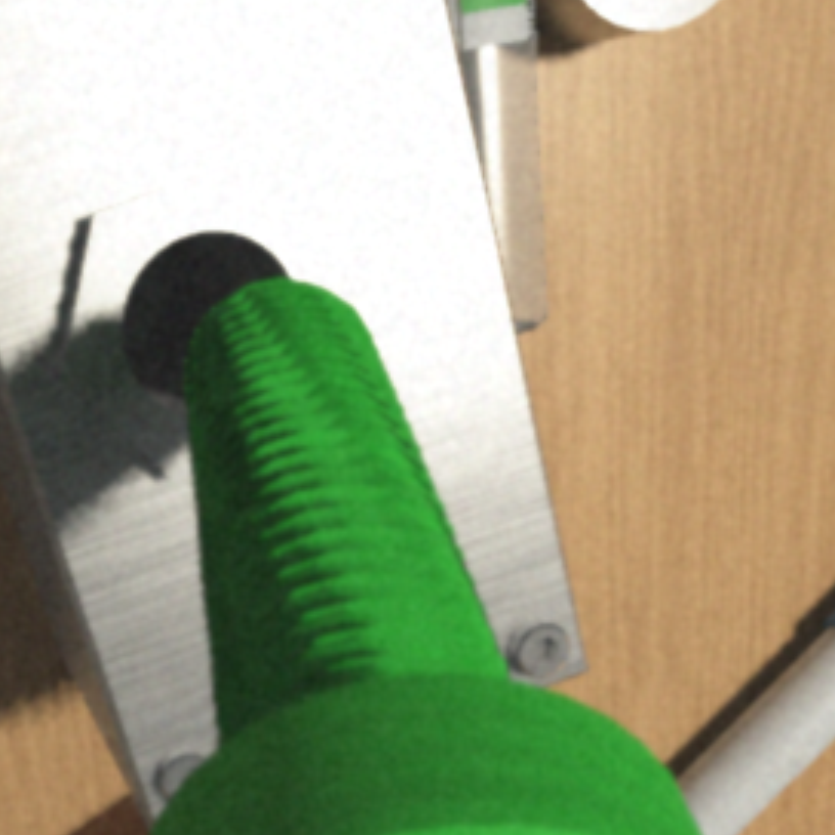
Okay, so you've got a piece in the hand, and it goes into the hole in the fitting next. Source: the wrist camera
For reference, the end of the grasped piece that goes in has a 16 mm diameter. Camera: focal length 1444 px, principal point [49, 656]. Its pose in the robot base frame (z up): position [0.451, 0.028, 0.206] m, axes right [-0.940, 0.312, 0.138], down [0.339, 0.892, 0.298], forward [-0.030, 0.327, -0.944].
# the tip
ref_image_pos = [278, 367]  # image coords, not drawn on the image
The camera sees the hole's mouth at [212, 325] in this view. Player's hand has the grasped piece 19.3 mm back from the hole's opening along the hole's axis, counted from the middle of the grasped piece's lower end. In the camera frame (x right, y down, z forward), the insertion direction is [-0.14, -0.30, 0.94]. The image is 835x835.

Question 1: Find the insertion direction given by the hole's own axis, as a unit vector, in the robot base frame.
[0.00, 0.00, -1.00]
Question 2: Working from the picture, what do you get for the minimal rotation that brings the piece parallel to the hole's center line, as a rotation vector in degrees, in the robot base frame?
[12, -14, 0]
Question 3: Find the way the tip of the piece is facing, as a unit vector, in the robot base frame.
[-0.25, -0.20, -0.95]
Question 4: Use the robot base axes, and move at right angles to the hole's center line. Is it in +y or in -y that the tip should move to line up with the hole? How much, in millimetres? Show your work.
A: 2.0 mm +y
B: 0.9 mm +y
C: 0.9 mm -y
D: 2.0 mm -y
Move down in the image ≈ -1.5 mm, along [0.61, 0.79, 0.00]
Move away from the camera ≈ -1.3 mm, along [-0.79, 0.61, 0.00]
y: -1.5 × 0.79 + -1.3 × 0.61 = -2.0 mm
So: D
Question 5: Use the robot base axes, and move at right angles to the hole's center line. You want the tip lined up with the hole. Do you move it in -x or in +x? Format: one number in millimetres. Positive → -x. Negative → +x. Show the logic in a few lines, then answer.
Move down in the image ≈ -1.5 mm, along [0.61, 0.79, 0.00]
Move away from the camera ≈ -1.3 mm, along [-0.79, 0.61, 0.00]
x: -1.5 × 0.61 + -1.3 × -0.79 = 0.1 mm
So: -0.1
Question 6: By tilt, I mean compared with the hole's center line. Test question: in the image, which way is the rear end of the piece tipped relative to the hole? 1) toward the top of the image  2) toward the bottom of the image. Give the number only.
2
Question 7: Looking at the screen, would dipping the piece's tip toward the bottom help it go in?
Yes
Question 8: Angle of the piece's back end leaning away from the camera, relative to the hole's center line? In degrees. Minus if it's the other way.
-5
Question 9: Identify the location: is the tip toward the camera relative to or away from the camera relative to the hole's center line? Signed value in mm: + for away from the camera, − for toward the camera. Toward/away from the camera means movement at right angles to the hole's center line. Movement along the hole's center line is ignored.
1.3
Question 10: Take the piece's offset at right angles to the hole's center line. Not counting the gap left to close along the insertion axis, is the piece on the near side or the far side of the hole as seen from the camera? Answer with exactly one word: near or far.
far
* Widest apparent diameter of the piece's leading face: 181 px
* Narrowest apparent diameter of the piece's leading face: 164 px
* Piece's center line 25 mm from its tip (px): [312, 507]
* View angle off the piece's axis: 22°
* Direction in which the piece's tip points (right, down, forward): [0.04, -0.54, 0.84]
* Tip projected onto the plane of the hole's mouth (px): [219, 345]
